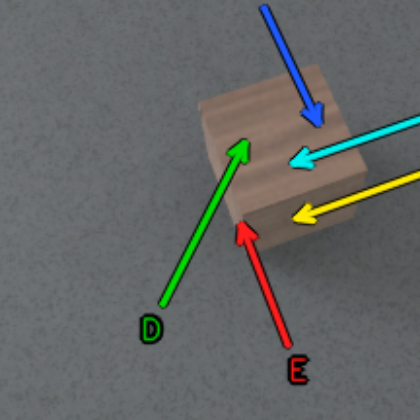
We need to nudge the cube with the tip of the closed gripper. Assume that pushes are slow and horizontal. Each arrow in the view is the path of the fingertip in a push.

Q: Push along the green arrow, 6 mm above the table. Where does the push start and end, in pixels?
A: From (162, 304) to (244, 143)

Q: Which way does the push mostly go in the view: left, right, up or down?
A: up

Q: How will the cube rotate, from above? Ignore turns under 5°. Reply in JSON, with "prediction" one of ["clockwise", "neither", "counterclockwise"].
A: {"prediction": "clockwise"}
